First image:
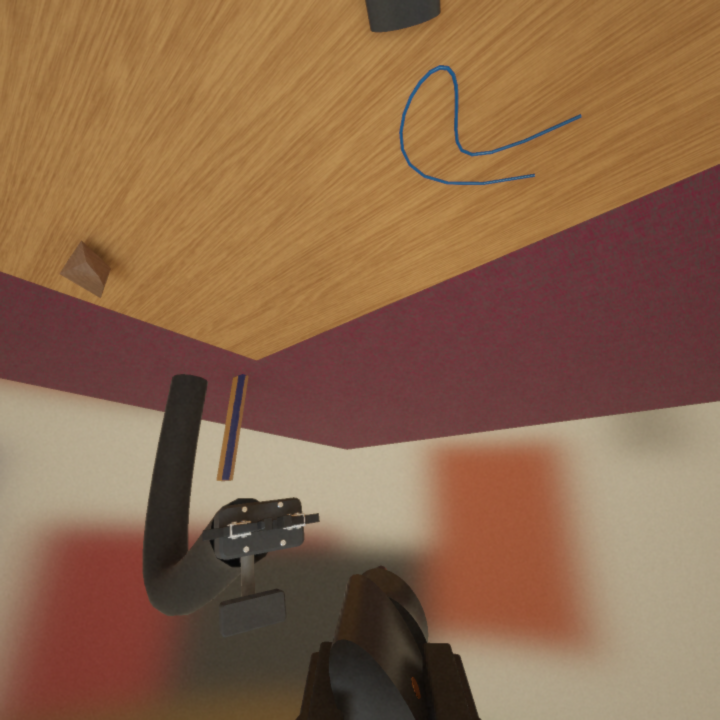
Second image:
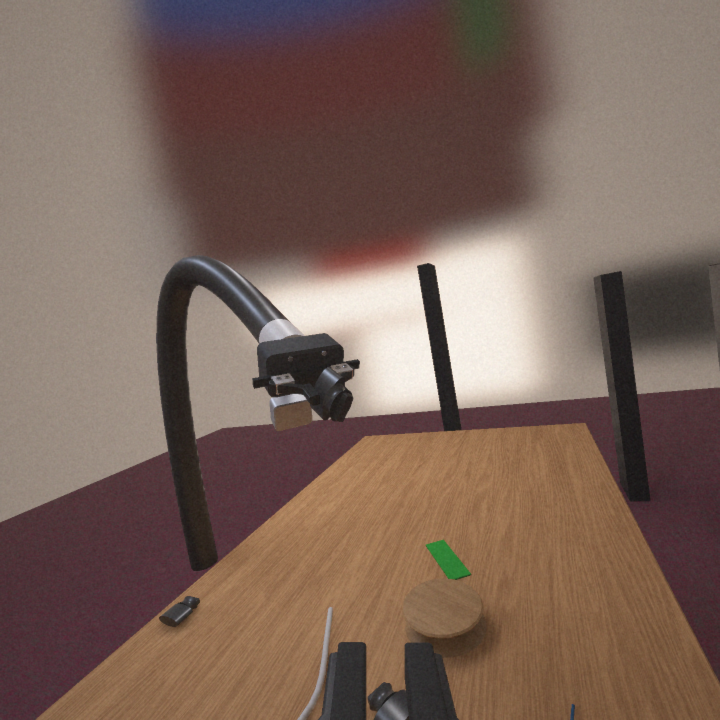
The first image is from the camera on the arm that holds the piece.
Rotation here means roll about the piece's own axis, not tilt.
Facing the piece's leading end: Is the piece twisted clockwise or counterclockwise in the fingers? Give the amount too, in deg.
Clockwise, 27°

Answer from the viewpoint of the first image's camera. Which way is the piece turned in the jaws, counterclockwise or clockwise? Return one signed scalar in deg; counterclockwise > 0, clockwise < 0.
+27

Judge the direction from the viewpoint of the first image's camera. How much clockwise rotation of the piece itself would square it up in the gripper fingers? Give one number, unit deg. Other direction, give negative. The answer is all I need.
+27

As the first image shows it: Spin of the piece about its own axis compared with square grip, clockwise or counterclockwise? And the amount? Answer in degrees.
Counterclockwise, 27°
